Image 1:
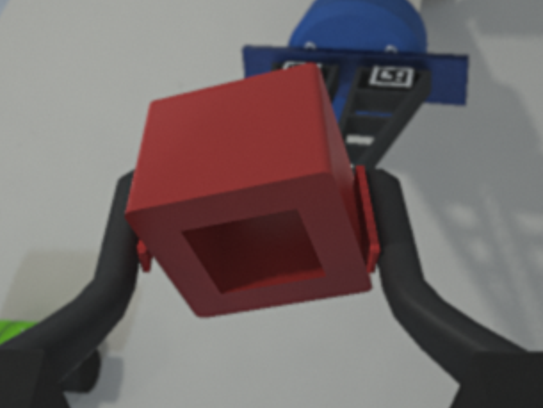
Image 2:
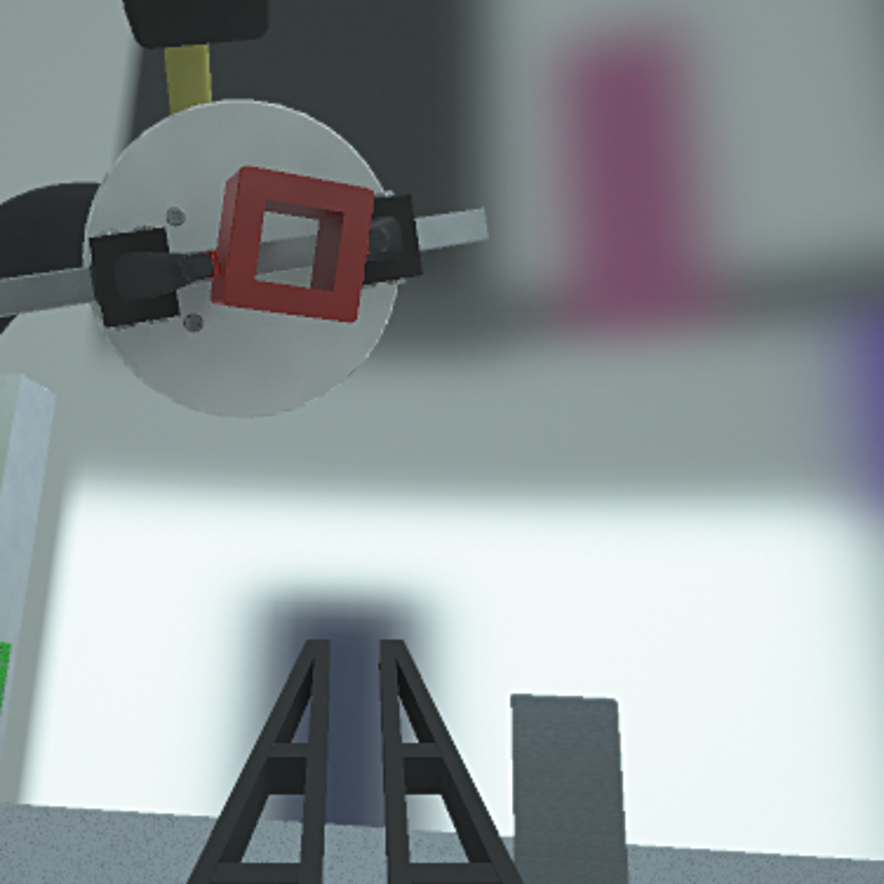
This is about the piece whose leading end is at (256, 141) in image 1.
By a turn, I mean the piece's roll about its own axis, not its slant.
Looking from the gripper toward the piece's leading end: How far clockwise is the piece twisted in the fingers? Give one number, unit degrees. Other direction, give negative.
-17

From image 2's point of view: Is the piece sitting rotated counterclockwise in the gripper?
No
